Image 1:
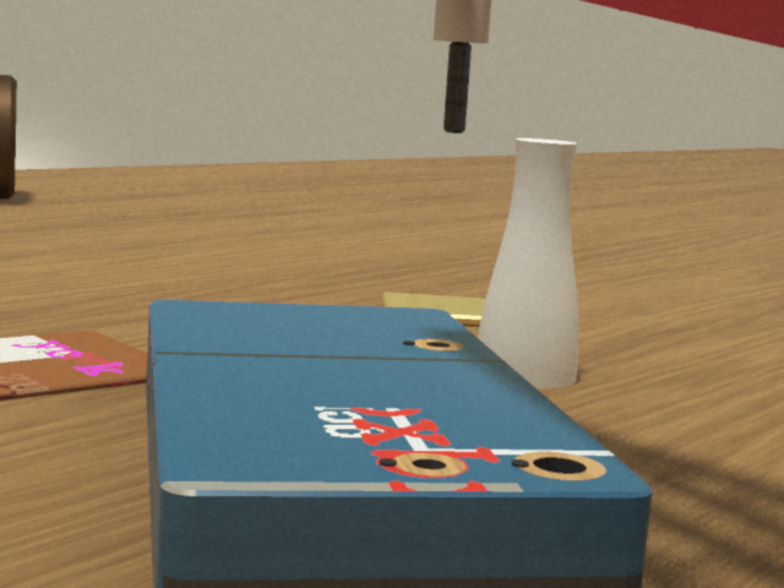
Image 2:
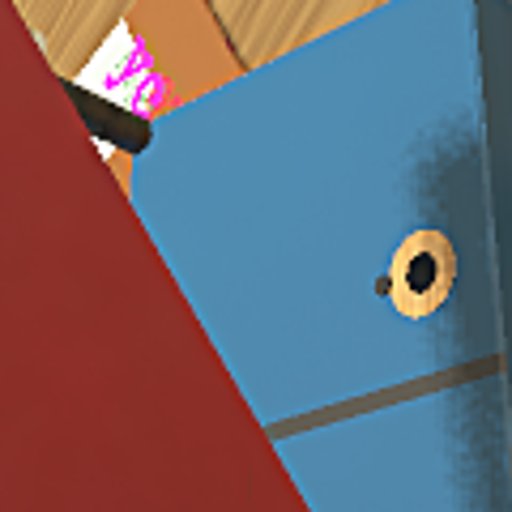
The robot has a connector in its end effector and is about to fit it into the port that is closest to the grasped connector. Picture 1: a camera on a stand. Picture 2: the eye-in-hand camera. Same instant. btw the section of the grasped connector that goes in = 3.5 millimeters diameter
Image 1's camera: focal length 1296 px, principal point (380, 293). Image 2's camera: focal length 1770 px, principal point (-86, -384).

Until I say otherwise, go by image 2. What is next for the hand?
It's lined up and straight, so guide it straight in.
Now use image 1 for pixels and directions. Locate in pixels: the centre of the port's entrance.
(438, 344)
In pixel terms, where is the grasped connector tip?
(454, 132)
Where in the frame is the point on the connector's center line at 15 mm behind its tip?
(461, 35)
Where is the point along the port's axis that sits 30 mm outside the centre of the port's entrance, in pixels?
(452, 158)
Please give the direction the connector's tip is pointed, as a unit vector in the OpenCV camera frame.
[-0.06, 0.98, 0.18]
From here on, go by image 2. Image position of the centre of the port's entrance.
(421, 272)
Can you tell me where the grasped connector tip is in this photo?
(143, 138)
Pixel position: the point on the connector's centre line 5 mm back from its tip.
(99, 117)
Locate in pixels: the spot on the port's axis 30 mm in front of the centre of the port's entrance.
(179, 154)
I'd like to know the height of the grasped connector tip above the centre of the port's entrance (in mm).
34 mm
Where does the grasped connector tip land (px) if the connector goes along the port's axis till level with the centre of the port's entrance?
(420, 274)
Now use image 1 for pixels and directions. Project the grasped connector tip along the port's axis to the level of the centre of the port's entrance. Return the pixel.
(437, 345)
